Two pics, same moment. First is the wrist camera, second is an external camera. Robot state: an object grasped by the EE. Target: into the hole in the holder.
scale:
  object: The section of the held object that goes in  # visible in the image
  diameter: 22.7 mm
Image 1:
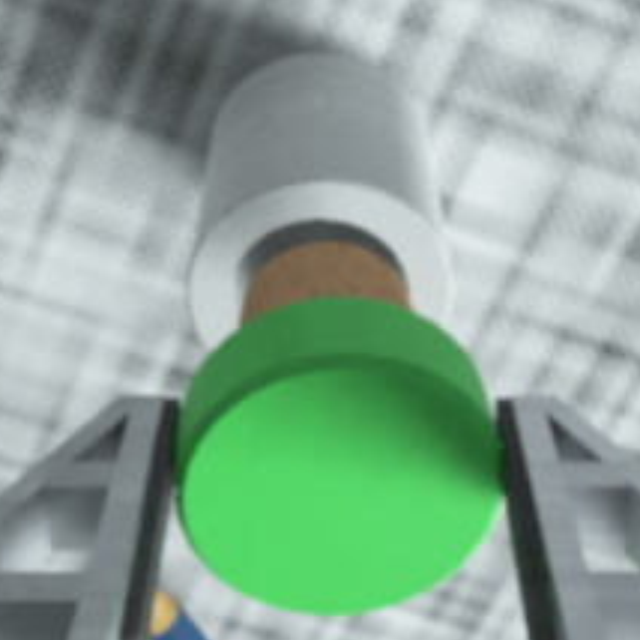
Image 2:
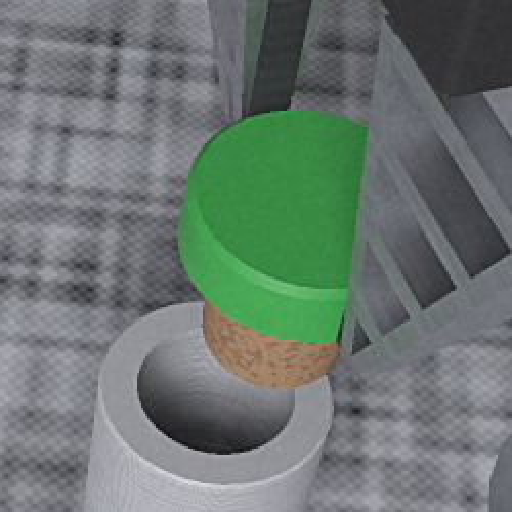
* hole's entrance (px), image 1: (319, 296)
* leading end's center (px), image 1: (325, 314)
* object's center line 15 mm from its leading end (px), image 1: (333, 402)
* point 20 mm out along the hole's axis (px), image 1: (319, 403)
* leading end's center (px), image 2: (272, 330)
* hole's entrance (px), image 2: (216, 389)
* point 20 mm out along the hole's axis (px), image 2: (234, 300)
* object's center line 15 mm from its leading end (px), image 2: (292, 262)
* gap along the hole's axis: 12 mm
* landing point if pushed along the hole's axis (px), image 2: (259, 384)
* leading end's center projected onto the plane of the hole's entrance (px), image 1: (325, 253)
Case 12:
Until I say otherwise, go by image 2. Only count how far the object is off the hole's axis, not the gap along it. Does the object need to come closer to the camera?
Yes.
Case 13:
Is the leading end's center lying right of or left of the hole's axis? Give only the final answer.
right
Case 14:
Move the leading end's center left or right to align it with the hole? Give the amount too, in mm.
6 mm left
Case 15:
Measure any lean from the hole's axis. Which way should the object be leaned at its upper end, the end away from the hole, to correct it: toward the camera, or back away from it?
Back away from it
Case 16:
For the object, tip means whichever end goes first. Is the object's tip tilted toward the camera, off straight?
No.
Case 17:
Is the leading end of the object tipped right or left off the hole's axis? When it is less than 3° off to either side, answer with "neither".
neither
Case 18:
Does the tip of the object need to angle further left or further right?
Further right
